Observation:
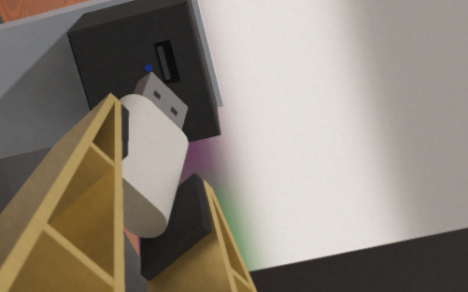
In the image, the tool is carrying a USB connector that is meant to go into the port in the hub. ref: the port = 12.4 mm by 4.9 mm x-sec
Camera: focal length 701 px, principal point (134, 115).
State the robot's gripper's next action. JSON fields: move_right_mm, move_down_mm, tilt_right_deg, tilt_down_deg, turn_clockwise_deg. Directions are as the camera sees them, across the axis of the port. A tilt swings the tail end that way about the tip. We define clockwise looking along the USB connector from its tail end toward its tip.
{"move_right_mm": -0.2, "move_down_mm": 1.4, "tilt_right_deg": 9, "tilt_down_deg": -18, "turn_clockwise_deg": 28}
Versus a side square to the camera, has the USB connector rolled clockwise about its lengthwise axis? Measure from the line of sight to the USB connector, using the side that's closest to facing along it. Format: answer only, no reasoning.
yes
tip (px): (163, 94)
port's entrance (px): (166, 63)
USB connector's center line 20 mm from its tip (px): (144, 148)
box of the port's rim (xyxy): [152, 39, 181, 86]
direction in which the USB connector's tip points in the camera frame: [0.22, -0.57, 0.79]
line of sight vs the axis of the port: 13.2 degrees
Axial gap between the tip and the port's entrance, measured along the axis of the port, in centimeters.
Unclear from nearly end-on: probably 3.40 to 5.40 cm. A look from the side would settle it.
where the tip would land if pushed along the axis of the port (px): (167, 58)
